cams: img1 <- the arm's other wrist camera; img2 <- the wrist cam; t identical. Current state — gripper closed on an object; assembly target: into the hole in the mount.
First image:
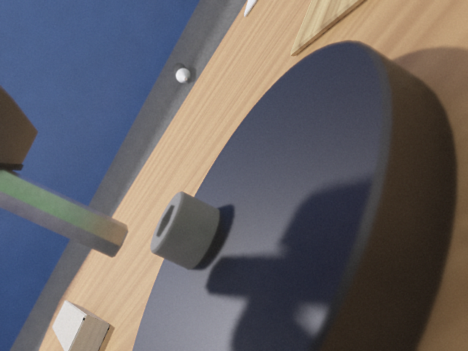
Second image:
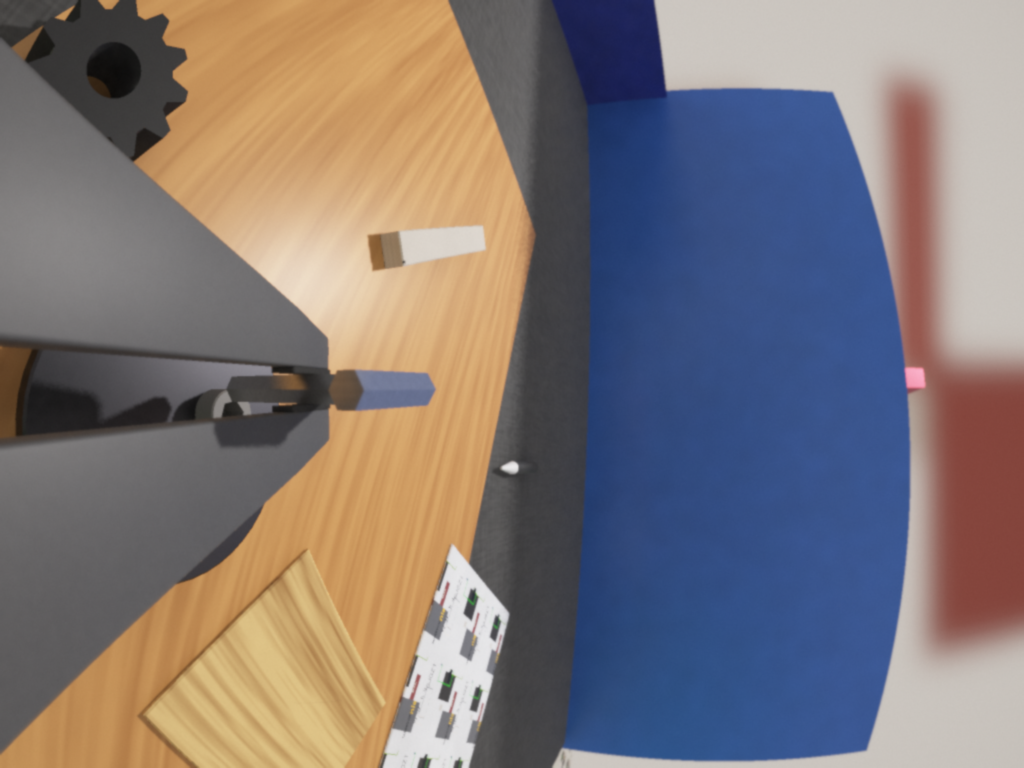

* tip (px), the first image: (121, 242)
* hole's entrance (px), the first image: (165, 220)
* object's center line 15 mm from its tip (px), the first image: (42, 205)
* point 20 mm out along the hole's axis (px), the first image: (65, 172)
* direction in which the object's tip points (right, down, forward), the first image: [0.85, 0.45, 0.27]
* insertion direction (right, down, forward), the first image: [0.85, 0.45, 0.27]
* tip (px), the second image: (236, 388)
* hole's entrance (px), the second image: (232, 415)
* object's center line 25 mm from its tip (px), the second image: (309, 389)
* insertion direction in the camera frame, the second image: [-0.95, 0.01, 0.32]
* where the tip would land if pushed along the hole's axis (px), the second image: (222, 389)
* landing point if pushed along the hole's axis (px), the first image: (150, 255)
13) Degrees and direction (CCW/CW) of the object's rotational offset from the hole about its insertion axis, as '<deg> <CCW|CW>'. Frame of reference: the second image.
10 CW
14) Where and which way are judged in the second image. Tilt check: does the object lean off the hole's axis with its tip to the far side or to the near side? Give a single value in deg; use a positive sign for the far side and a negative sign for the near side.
0
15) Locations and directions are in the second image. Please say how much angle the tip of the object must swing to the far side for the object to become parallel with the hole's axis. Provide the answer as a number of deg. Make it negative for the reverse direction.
0
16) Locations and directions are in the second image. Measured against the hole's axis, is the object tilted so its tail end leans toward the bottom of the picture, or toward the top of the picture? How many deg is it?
0 degrees
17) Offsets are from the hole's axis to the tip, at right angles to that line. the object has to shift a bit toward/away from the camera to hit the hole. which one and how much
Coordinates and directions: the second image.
away, 3.3 mm
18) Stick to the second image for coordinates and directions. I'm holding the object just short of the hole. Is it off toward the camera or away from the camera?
It's off toward the camera.
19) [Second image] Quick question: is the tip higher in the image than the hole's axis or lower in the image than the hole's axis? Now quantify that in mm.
higher, 6.2 mm
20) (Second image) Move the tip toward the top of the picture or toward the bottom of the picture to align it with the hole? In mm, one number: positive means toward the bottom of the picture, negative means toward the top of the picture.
6.2
